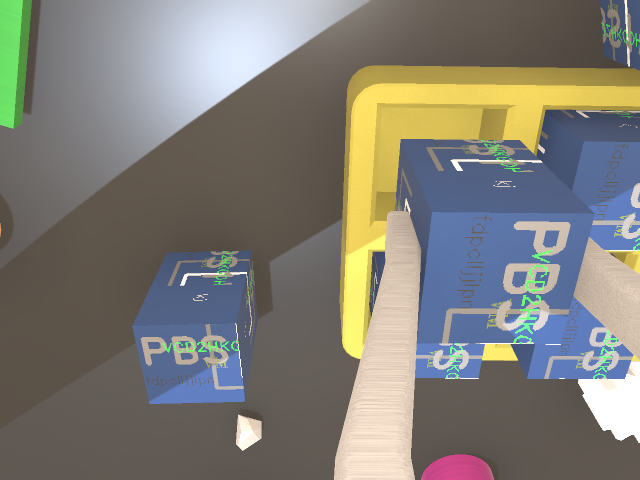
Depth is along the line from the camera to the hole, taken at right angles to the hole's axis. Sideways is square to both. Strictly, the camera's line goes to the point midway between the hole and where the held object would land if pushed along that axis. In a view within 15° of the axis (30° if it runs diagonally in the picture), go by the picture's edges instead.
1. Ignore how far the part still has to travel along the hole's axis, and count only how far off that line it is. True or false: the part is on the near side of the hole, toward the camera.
False

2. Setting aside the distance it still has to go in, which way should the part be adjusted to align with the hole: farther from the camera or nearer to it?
Nearer
